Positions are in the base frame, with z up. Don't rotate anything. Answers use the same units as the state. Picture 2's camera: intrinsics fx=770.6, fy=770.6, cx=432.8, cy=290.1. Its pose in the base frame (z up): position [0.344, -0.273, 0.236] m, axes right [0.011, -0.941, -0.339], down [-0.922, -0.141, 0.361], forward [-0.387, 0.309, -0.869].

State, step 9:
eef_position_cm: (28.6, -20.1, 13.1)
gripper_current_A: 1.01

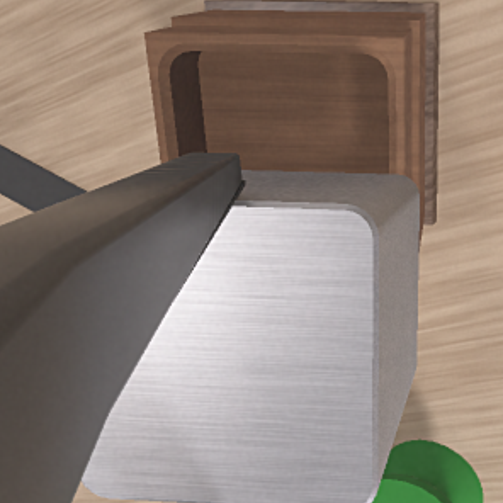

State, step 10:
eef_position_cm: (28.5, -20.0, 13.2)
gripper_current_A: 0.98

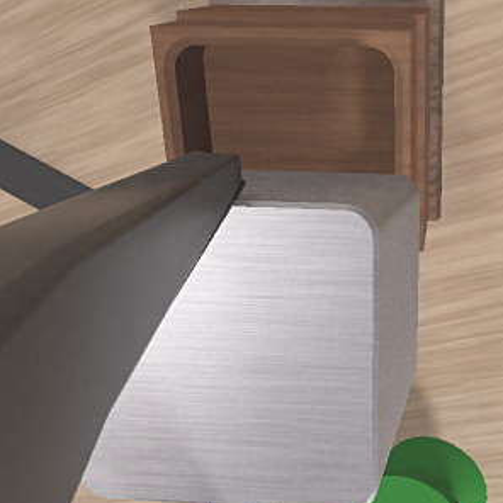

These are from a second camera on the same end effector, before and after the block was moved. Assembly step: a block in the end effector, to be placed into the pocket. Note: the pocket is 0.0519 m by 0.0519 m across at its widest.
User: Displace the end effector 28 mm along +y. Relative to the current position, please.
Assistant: (0.0, 2.8, 0.0)

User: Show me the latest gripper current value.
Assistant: 0.98 A
